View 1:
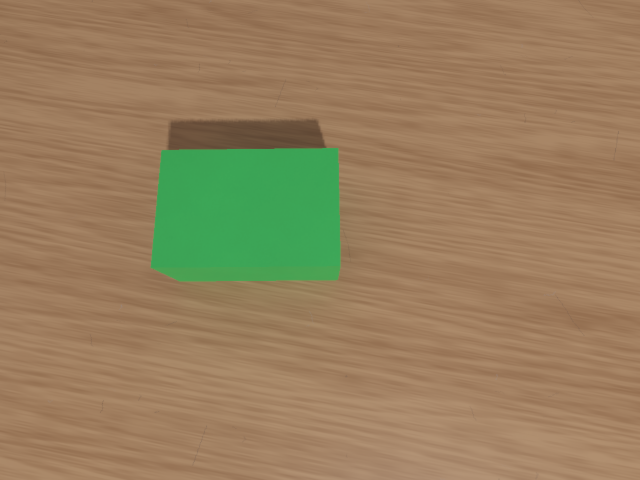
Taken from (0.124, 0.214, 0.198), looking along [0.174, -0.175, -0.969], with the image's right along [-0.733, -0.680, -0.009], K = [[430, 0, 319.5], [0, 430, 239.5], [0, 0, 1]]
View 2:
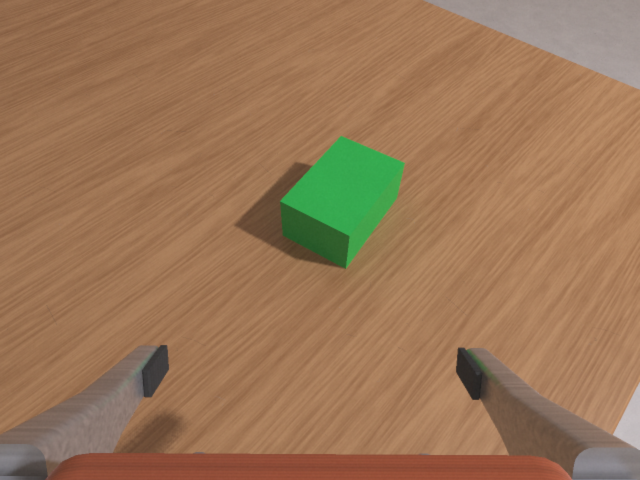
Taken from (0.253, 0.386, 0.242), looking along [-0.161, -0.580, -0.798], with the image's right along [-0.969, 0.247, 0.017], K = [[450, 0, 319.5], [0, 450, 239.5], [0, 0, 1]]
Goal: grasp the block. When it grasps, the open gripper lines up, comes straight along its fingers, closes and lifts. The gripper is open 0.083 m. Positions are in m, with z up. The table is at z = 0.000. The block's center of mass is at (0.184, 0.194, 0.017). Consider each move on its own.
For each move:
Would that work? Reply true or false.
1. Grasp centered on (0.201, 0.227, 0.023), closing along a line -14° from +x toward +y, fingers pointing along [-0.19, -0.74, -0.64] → false
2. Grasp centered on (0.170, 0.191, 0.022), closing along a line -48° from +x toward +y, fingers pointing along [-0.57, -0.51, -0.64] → true
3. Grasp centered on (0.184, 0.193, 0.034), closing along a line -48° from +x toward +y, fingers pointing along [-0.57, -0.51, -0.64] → true
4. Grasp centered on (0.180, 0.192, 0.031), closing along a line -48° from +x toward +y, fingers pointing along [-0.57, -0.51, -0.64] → true
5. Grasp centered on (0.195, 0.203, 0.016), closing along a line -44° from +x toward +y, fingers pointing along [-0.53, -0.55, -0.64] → true
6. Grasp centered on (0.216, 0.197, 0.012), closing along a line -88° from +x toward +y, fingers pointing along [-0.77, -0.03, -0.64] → false
